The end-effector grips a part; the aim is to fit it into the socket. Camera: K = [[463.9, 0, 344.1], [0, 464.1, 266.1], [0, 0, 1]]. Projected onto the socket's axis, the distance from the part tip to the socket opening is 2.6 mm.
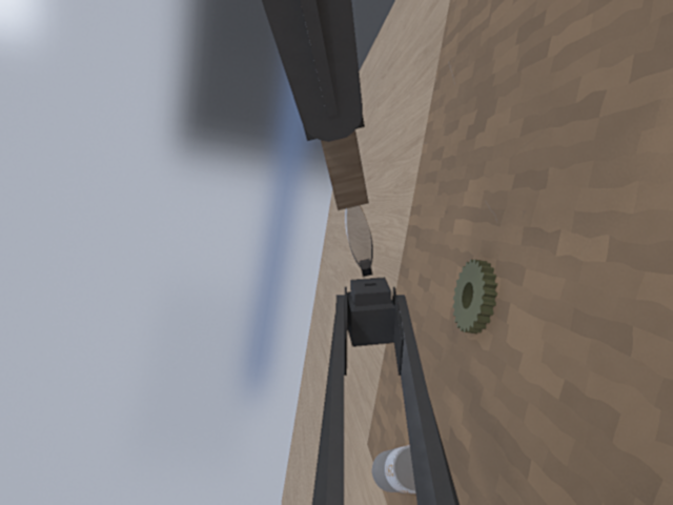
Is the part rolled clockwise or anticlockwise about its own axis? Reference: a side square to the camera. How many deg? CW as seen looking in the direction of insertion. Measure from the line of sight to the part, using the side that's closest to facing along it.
Can't tell exactly from this view: somewhere between 24° clockwise and 21° anticlockwise. I'd look again from closer, or from another side.

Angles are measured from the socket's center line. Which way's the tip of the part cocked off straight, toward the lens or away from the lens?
Away

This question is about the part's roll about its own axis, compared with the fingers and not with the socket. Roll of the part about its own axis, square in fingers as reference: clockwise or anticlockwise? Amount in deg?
Can't tell exactly from this view: somewhere between 9° clockwise and 36° anticlockwise. A closer look or another angle would help.

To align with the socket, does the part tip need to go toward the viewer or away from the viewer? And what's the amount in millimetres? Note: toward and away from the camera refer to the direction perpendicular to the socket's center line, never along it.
Toward, 3 mm

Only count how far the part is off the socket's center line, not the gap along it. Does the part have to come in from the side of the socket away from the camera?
Yes

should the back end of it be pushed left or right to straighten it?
right

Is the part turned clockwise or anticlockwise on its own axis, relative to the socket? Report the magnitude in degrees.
Can't tell exactly from this view: somewhere between 6° clockwise and 39° anticlockwise. I'd look again from closer, or from another side.
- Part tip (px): (367, 274)
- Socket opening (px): (370, 284)
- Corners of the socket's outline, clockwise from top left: (364, 283), (376, 282), (377, 285), (365, 286)
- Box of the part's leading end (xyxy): [361, 272, 373, 277]
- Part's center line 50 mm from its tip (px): (344, 166)
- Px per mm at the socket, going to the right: 2.6
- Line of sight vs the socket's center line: 61°
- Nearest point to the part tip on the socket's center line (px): (370, 278)
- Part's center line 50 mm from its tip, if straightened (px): (369, 147)
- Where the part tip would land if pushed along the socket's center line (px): (367, 280)
